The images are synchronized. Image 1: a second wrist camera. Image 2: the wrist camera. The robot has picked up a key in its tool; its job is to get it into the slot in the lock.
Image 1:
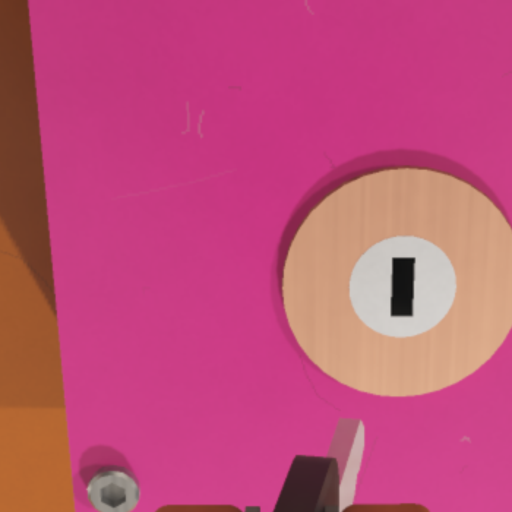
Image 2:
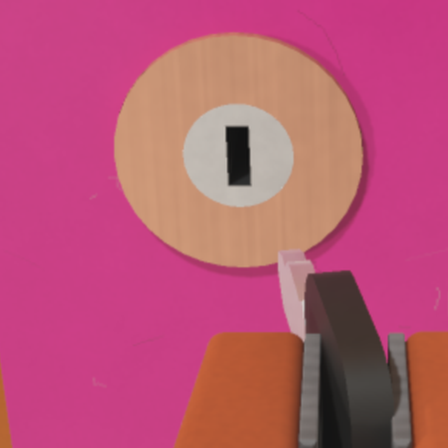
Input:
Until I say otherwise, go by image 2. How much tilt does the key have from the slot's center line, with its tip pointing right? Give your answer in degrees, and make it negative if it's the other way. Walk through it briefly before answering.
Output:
Tip at (288, 259)
30 mm back along its center line: (345, 425)
If it were straight, that would be at (274, 433)
The difference has a component of 69.4 px right
At about 12.99 px/mm, that's 69.4 / 12.99 = 5.3 mm
Its back end leans asin(5.3 / 30) = 10° that way, so its tip points left
Answer: -10
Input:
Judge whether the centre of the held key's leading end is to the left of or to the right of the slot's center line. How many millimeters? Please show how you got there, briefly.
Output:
Tip at (288, 259), slot at (238, 156)
Gap along the axis ≈ 33.9 mm
Pushed straight in, it lands at (299, 129)
Its miss has a component of 57.4 px right
Scale that way ≈ 8.62 px/mm
Offset = 57.4 / 8.62 = 6.7 mm
Answer: Right, 6.7 mm
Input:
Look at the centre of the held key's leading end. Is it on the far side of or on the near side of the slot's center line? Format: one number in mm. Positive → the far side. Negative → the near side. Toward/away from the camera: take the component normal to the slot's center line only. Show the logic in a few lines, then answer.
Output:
Image 2: tip at (288, 259), slot at (238, 156)
Image 1: tip at (353, 436), slot at (402, 287)
Let g be the gap along the axis, d the offset away from image 2's camera, and s the offset to the right in image 2
s ≈ 6.7 mm
In image 2 it looks 8.7 mm out along the axis: 0.39 g + 0.92 d - 0.05 s = 8.7
In image 1 it looks 13.4 mm out along the axis: 0.35 g - 0.87 d - 0.35 s = 13.4
Solving: g = 33.8 mm, d = -4.5 mm
Answer: -4.5
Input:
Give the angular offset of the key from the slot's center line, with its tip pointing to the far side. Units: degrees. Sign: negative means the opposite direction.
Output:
2
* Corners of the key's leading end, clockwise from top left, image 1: (343, 426), (364, 427), (363, 446), (343, 444)
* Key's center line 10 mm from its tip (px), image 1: (338, 484)
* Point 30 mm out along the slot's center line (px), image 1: (424, 390)
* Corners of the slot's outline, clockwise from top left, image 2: (225, 125), (248, 125), (251, 186), (228, 186)
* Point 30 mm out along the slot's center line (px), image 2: (217, 272)
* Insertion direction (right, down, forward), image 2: [0.01, -0.48, 0.88]
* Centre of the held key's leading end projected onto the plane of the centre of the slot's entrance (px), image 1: (342, 313)
